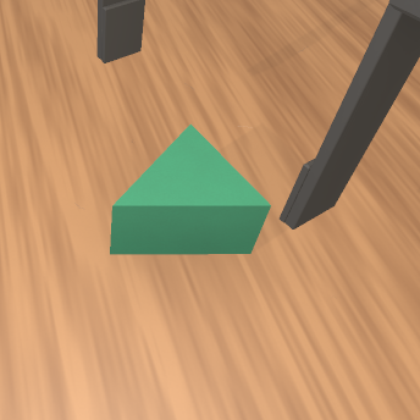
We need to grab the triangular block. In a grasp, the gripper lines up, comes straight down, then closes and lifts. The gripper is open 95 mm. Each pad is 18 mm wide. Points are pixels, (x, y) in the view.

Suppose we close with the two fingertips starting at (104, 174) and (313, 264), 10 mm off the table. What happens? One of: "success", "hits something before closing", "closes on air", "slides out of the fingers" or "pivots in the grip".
success
